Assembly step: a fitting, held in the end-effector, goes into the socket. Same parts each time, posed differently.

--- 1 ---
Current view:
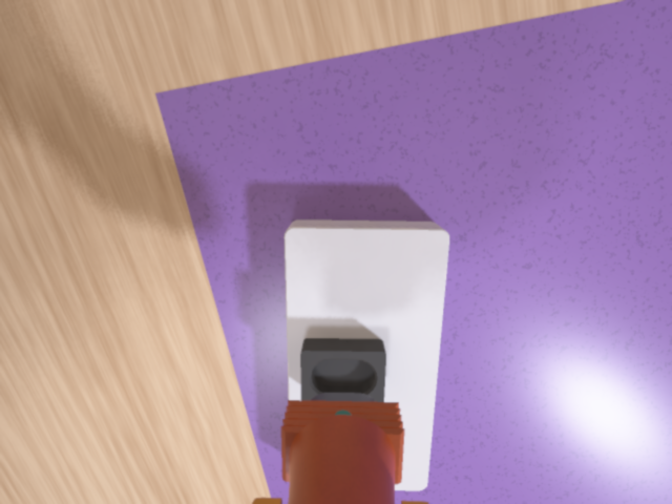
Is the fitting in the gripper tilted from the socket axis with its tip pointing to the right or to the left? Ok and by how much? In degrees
Right, 1 deg
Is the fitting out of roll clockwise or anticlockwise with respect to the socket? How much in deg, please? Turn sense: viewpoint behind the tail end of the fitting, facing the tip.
0 deg
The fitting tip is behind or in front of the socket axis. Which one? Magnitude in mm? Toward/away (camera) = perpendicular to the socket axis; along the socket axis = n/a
In front, 7.7 mm
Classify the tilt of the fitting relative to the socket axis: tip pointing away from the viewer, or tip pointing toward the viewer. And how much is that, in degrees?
Away, 2 deg
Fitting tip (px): (343, 412)
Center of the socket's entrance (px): (343, 378)
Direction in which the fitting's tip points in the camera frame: [0.01, -0.23, 0.97]

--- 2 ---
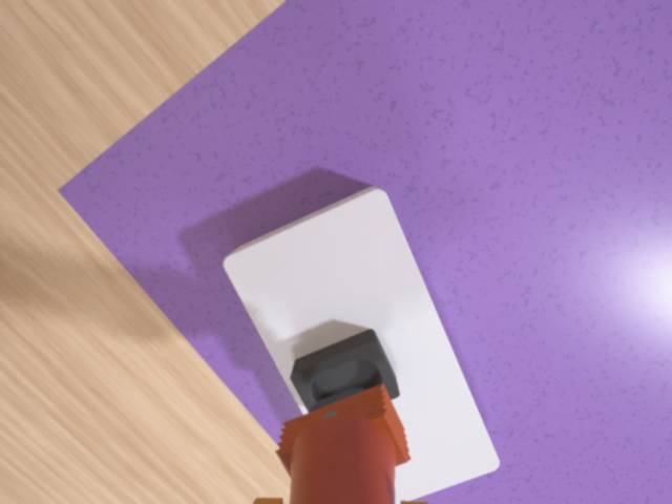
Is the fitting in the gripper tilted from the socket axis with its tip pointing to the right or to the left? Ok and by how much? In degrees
0 deg
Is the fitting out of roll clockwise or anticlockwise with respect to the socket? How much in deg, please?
0 deg
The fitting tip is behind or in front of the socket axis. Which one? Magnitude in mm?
In front, 0.4 mm
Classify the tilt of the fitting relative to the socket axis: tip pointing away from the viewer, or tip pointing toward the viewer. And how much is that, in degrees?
0 deg
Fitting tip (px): (343, 412)
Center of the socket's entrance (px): (345, 385)
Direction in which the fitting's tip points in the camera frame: [0.02, -0.23, 0.97]

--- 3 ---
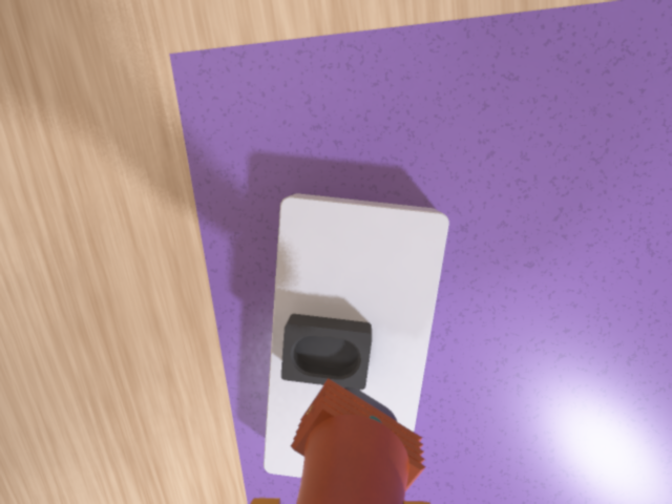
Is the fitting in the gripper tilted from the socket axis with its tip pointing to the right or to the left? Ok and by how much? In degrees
Right, 4 deg
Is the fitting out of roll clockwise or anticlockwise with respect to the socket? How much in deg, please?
Clockwise, 25 deg
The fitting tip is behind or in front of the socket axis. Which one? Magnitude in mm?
Behind, 4.2 mm
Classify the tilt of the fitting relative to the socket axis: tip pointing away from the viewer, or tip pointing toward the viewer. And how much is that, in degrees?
0 deg
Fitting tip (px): (362, 414)
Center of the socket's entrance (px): (325, 357)
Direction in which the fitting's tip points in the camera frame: [0.13, -0.21, 0.97]

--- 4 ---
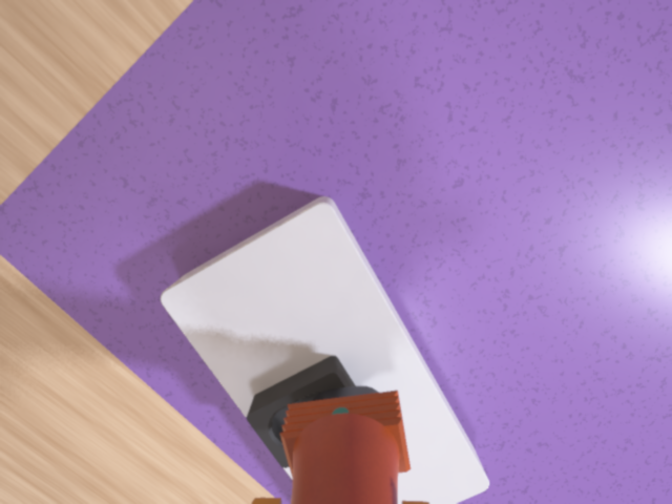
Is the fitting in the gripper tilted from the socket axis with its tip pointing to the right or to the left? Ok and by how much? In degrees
Right, 2 deg
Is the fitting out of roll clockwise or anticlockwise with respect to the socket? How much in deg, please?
Clockwise, 19 deg
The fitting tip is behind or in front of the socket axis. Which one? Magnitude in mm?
In front, 8.1 mm
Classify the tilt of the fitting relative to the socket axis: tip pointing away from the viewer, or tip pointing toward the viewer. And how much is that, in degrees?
Toward, 2 deg
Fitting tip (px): (347, 406)
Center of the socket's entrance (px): (308, 422)
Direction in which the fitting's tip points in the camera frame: [0.04, -0.29, 0.96]
